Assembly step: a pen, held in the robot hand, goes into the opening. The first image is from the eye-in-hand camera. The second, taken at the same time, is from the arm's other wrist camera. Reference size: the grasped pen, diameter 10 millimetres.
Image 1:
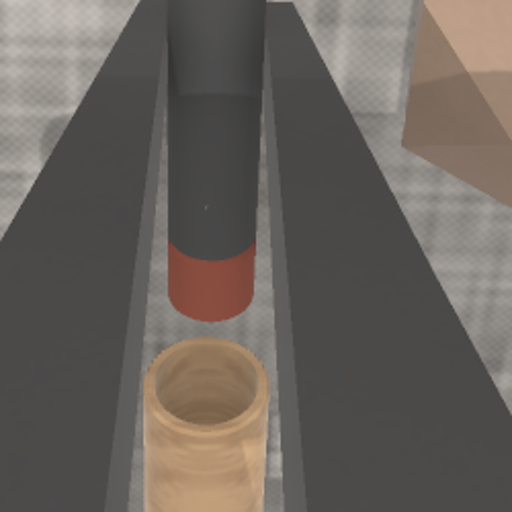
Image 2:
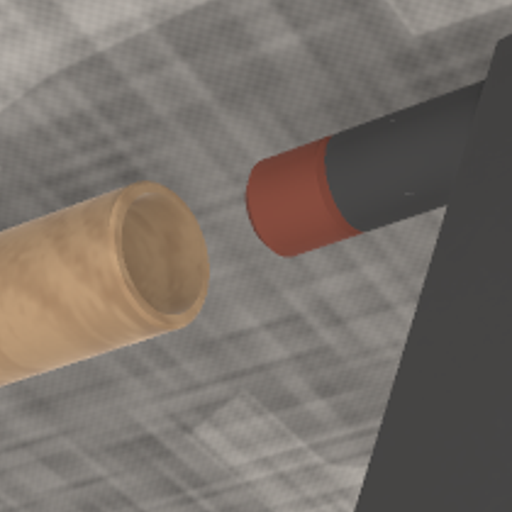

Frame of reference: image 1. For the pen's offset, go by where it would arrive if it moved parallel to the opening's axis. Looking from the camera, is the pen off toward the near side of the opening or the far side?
Far side
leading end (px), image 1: (210, 296)
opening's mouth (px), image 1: (206, 381)
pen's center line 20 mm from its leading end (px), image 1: (213, 154)
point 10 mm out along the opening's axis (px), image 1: (207, 318)
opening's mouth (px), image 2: (164, 252)
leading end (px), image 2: (269, 210)
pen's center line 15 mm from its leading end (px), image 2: (401, 165)
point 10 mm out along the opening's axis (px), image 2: (247, 224)
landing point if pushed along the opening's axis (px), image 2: (168, 245)
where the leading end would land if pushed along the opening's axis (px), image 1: (209, 374)

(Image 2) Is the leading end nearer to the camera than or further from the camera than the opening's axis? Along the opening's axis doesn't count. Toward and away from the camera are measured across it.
further

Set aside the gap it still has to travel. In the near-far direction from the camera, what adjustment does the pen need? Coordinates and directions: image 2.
Move it nearer the camera.
